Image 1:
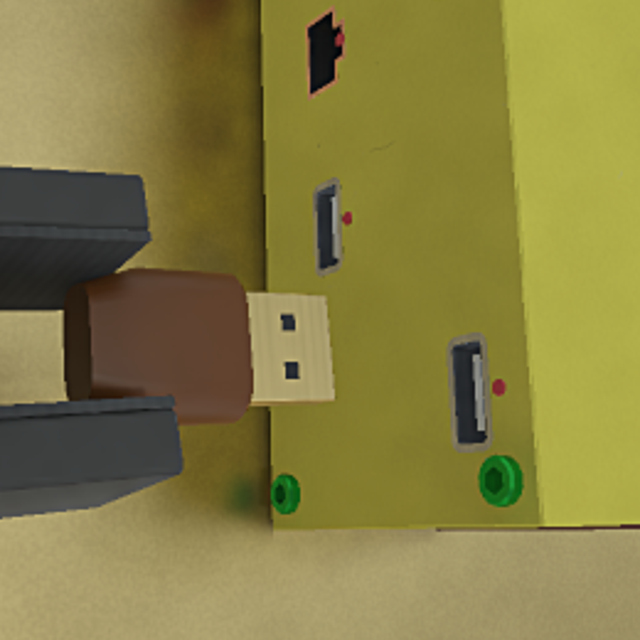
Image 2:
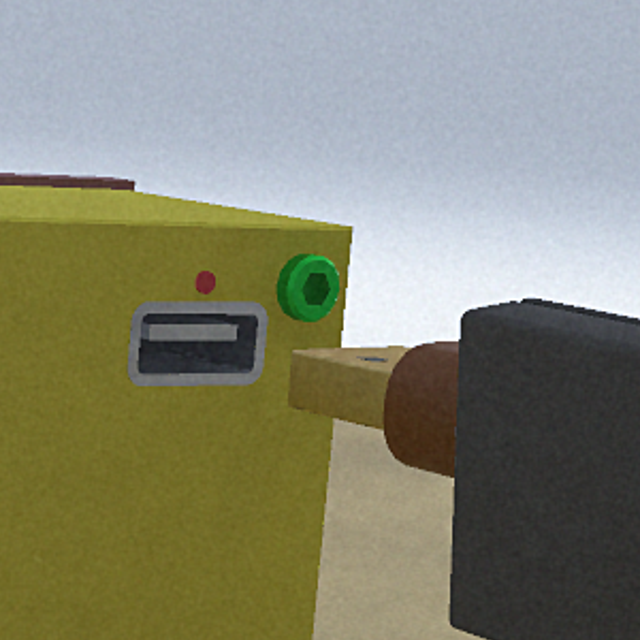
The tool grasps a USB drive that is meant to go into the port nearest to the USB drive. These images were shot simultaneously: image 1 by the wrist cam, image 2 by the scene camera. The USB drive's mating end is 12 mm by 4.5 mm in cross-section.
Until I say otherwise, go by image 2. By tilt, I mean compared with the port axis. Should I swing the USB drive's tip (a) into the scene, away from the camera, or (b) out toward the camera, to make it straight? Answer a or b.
a

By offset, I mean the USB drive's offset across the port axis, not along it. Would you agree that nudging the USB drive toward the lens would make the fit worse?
Yes

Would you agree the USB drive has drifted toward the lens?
Yes

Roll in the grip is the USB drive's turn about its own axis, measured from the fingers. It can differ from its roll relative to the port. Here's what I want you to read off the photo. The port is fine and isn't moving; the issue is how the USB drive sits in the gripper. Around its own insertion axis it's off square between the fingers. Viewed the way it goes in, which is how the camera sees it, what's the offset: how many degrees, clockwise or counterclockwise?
6 degrees clockwise

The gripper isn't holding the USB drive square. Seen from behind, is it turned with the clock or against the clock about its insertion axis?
It's turned with the clock.

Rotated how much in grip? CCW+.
-6°
